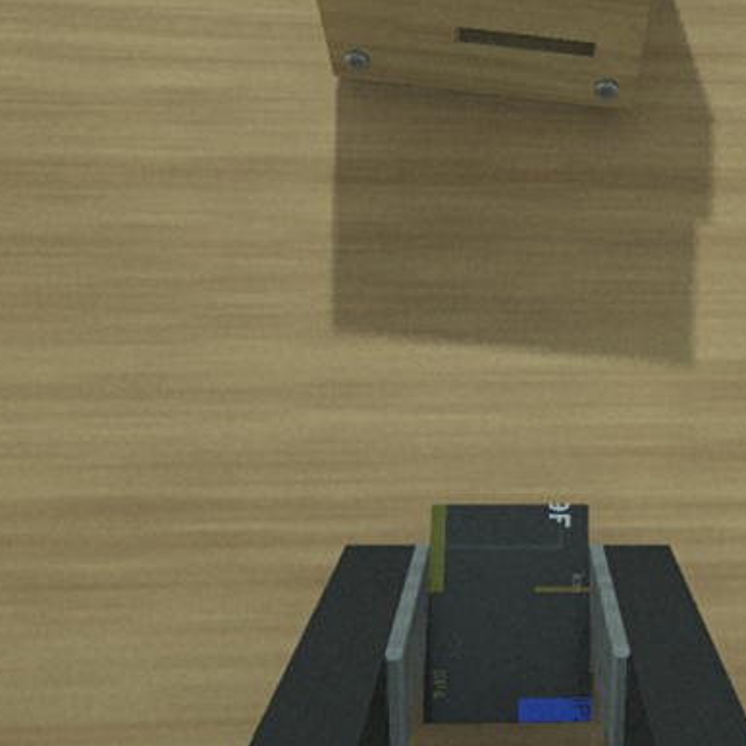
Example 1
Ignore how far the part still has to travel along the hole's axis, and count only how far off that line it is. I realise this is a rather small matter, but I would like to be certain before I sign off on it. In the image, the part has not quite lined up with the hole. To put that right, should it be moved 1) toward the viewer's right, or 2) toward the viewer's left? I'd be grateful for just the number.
2
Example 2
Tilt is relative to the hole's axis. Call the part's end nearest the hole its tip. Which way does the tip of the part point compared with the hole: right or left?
Left
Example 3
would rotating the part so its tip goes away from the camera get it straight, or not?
yes
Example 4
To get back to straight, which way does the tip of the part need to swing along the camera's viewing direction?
Away from the camera
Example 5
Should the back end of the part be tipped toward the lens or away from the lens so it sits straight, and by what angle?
Toward the lens, 3.3°
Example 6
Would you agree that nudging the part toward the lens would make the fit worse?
No
